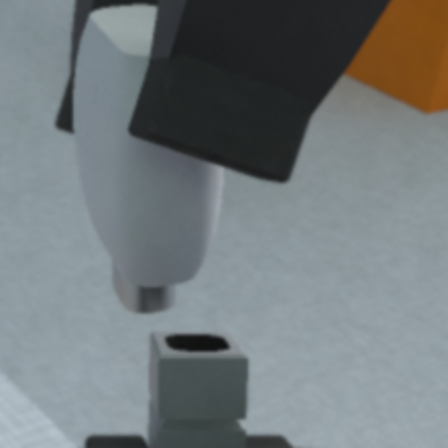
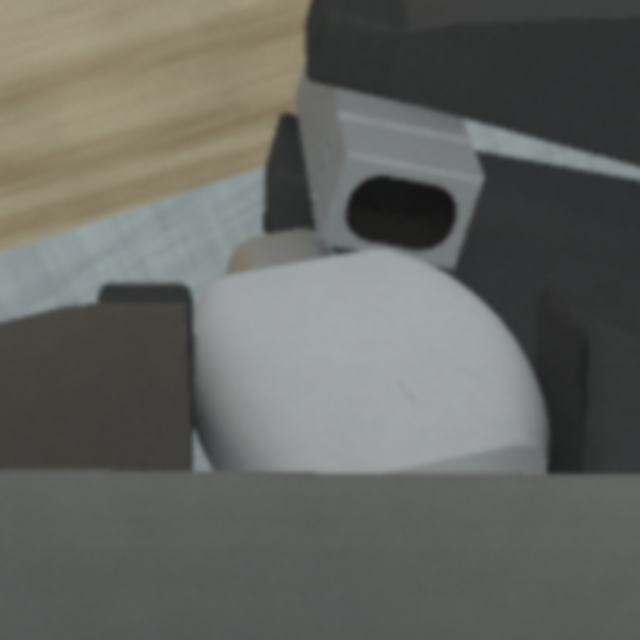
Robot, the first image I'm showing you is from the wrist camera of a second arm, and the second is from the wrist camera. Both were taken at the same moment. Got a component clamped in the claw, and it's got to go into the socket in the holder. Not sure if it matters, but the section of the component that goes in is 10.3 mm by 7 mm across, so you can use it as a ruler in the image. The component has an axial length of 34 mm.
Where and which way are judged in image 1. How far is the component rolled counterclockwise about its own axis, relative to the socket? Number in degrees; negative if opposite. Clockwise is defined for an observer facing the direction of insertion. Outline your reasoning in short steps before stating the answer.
Across its tip, its midline runs from (118, 298) to (168, 291)
Matched to the socket, that would run from (118, 296) to (169, 294)
So it's rolled about 12° counterclockwise
Final answer: 12
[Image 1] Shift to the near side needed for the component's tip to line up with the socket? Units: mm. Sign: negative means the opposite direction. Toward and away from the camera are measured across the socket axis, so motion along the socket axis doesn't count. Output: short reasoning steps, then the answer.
Image 1: tip at (143, 295), socket at (196, 342)
Image 2: tip at (275, 261), socket at (401, 213)
Let g be the gap along the axis, d the offset away from image 1's camera, and s the offset to the right in image 1
s ≈ -6.7 mm
In image 1 it looks 5.9 mm out along the axis: 0.98 g + 0.21 d = 5.9
In image 2 it looks -12.6 mm across the axis (right is positive): -0.84 d + 0.55 s = -12.6
Solving: g = 3.7 mm, d = 10.6 mm
Final answer: 10.6
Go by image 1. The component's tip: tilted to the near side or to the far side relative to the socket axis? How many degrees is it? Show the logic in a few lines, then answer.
If it were straight, the component would be seen about 80° from end-on
It's seen about 62° from end-on
Its tail end leans 80 - 62 = 18° to the near side, so its tip points to the far side
Final answer: 18° to the far side
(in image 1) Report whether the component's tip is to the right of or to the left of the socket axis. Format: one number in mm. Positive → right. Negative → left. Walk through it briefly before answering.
Tip at (143, 295), socket at (196, 342)
Gap along the axis ≈ 3.8 mm
Pushed straight in, it lands at (143, 324)
Its miss has a component of 53.7 px left
Scale that way ≈ 8.04 px/mm
Offset = 53.7 / 8.04 = 6.7 mm
Final answer: -6.7
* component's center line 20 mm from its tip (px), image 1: (143, 148)
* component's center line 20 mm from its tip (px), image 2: (358, 392)
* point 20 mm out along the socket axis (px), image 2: (428, 324)
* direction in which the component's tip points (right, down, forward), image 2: [-0.30, -0.51, 0.80]
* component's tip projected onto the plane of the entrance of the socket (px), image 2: (273, 241)
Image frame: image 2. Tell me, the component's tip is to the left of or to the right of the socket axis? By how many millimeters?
12.6 mm left
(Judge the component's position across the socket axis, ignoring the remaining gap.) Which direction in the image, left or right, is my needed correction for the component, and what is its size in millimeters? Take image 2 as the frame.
Right, 12.6 mm
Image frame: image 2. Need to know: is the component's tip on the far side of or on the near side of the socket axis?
far side
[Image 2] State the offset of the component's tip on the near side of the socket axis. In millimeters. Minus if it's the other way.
-0.6
